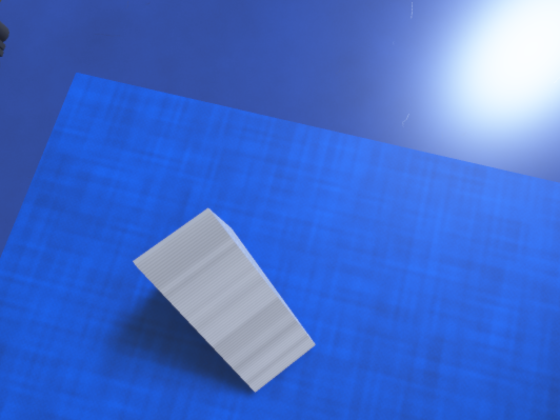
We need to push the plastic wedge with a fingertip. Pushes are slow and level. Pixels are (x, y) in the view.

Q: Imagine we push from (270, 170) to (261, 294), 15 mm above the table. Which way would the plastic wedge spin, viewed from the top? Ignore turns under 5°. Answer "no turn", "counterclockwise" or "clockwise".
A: clockwise

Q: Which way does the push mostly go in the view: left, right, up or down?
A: down
